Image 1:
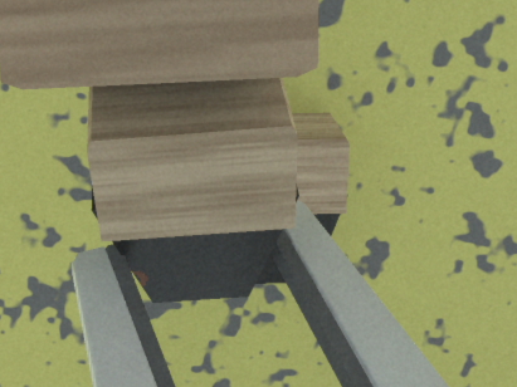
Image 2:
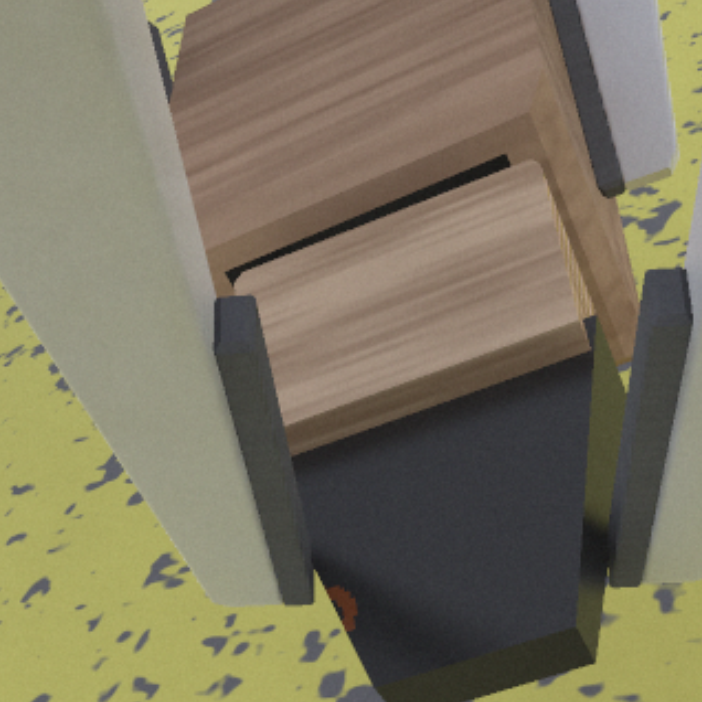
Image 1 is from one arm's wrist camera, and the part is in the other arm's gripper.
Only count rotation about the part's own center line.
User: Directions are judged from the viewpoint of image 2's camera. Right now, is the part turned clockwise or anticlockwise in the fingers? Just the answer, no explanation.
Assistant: anticlockwise

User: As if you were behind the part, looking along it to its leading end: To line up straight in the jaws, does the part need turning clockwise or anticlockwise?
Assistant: clockwise

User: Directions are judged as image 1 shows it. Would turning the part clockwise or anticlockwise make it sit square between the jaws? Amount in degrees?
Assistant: 18° anticlockwise

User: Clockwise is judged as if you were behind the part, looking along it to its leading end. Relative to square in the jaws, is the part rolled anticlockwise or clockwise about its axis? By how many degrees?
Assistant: 18° anticlockwise

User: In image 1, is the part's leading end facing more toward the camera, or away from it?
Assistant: toward
